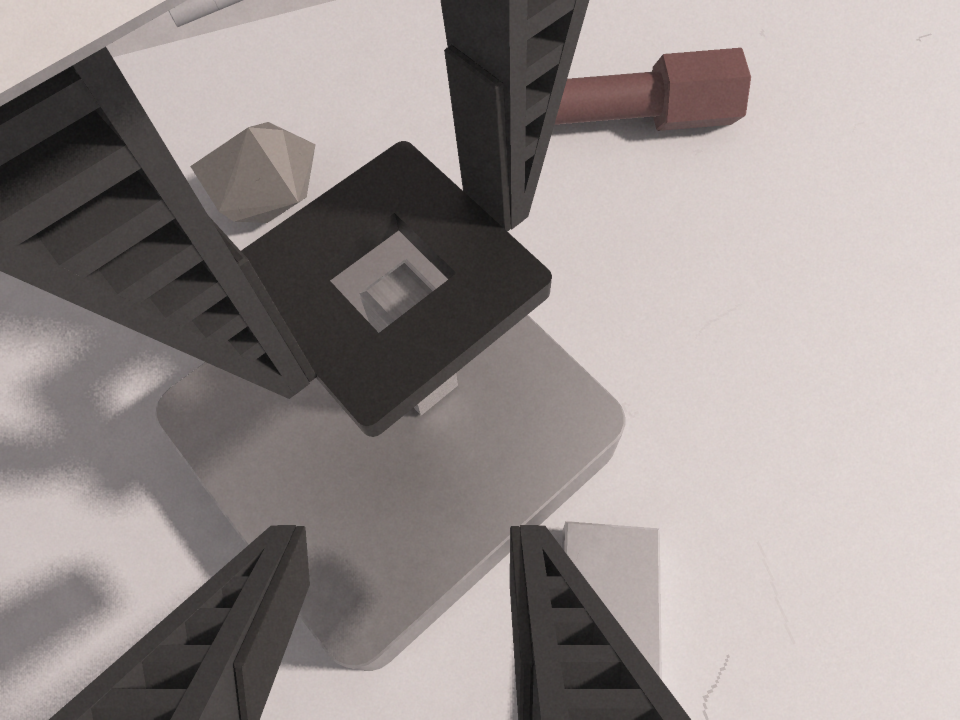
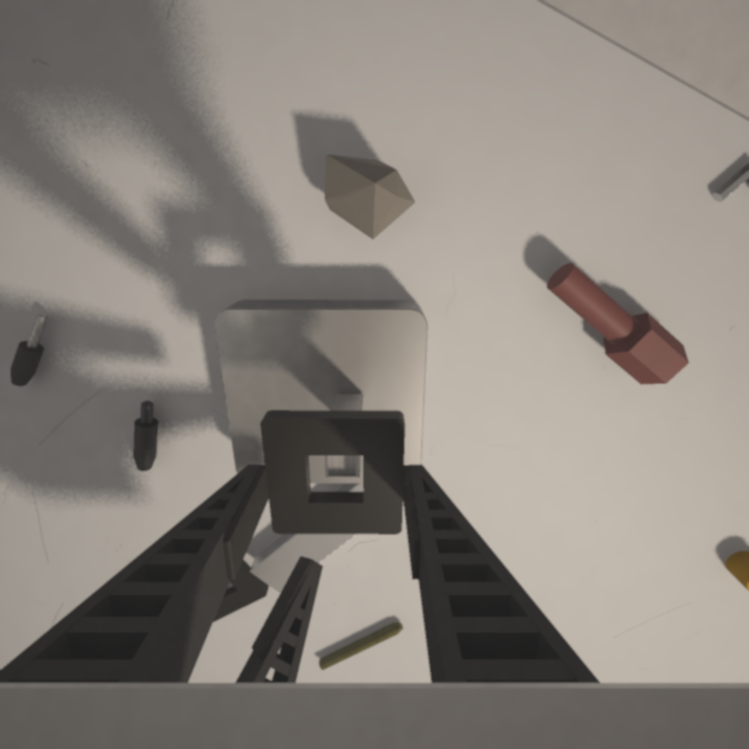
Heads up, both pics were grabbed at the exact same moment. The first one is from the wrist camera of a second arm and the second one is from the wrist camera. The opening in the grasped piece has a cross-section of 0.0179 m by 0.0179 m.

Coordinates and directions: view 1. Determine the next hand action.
It's lined up and straight, so guide it straight on.
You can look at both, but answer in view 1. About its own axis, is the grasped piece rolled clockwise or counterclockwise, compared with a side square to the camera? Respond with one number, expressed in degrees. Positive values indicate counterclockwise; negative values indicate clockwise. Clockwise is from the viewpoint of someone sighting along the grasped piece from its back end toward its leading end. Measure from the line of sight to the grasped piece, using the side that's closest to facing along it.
25.4
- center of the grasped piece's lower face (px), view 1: (391, 286)
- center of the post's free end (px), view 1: (400, 292)
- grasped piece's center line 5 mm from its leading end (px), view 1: (387, 273)
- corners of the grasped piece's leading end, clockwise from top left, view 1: (231, 280), (408, 156), (555, 293), (371, 442)
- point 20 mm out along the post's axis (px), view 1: (385, 233)
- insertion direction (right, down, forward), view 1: [0.03, 0.42, 0.91]
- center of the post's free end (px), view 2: (341, 464)
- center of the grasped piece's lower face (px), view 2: (336, 469)
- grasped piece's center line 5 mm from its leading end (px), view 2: (335, 478)
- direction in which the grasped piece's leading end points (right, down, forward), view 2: [0.01, -0.36, 0.93]
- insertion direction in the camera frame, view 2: [0.01, -0.36, 0.93]
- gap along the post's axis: 3 mm
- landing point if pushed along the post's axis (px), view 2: (337, 463)
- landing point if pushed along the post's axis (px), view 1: (393, 295)
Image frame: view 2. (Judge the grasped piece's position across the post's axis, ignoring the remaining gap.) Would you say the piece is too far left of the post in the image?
Yes
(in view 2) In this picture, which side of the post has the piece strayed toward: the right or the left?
It has strayed toward the left.
